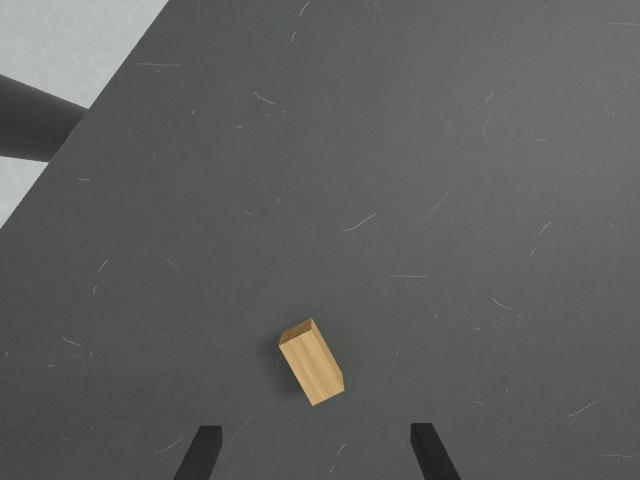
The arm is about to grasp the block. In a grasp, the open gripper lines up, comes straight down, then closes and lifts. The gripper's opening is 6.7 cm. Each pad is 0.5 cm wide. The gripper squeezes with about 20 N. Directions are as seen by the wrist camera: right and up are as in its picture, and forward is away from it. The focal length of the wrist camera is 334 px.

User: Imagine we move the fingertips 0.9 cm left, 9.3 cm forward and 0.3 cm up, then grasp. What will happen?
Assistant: It's held firmly, and lifts cleanly.
